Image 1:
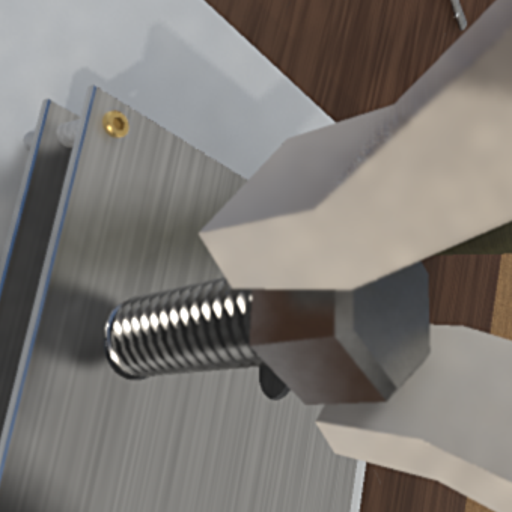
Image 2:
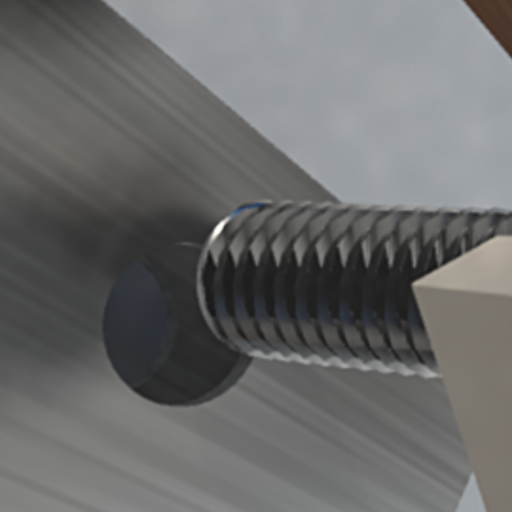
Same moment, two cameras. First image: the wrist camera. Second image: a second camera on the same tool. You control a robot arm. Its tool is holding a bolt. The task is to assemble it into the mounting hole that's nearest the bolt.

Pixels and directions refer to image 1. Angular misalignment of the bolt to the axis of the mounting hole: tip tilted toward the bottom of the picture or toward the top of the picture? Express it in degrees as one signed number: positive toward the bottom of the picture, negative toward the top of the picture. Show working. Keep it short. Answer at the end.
Tip at [139, 336]
50 mm back along its center line: [354, 304]
If it were straight, that would be at [357, 358]
The difference has a component of 53.3 px toward the top of the picture
At about 6.8 px/mm, that's 53.3 / 6.8 = 7.8 mm
Its rear end leans asin(7.8 / 50) = 9° that way, so its tip points toward the bottom of the picture
Answer: 9
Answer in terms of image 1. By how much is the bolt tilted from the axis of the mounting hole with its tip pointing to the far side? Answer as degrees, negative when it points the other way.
2
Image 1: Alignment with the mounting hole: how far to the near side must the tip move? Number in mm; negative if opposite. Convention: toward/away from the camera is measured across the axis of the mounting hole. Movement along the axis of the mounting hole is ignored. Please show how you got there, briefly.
Image 1: tip at [139, 336], mounting hole at [140, 340]
Image 2: tip at [258, 278], mounting hole at [187, 324]
Let g be the gap along the axis, d the offset away from image 1's camera, and s the offset downward in image 1
s ≈ -0.8 mm
In image 1 it looks -0.2 mm out along the axis: 0.61 g + 0.79 d = -0.2
In image 2 it looks 6.2 mm out along the axis: 0.51 g - 0.32 d - 0.8 s = 6.2
Solving: g = 7.2 mm, d = -5.8 mm
Answer: -5.8
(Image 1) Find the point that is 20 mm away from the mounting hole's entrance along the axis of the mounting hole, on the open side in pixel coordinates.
[207, 347]
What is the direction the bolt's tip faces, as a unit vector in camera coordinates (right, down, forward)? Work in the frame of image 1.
[-0.83, 0.12, 0.54]
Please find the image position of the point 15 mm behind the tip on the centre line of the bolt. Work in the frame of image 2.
[375, 287]
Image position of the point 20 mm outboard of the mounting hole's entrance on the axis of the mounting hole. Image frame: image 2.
[312, 331]
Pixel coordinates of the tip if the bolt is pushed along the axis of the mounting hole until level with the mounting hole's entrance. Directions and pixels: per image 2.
[217, 278]
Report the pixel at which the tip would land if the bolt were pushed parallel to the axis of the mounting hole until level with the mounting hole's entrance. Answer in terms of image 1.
[116, 334]
